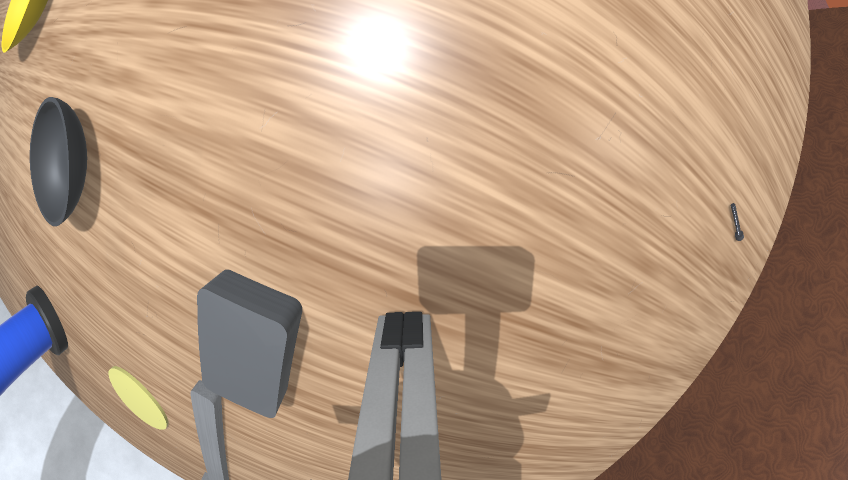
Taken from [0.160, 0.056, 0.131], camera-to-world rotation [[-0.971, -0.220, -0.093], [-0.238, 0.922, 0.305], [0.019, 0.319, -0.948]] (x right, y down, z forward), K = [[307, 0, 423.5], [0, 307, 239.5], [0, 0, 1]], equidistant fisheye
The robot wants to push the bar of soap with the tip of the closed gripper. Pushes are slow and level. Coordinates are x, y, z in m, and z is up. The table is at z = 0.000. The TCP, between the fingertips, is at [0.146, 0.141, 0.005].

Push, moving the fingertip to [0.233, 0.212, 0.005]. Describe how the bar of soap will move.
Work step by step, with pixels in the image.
The push goes from [404, 322] to [250, 377].
In the image, it goes mostly left.
The center of mass is at [246, 350]. Projected to the push's height, it's at [251, 343].
The push's line passes below the center of mass.
Pushing left, below the center of mass, turns it clockwise.
Answer: It slides, and turns clockwise by about 35° (seen from above).

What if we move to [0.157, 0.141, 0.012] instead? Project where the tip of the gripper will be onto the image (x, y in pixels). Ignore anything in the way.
[381, 325]

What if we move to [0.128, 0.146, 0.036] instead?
[441, 379]

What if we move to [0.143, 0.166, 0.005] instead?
[401, 360]
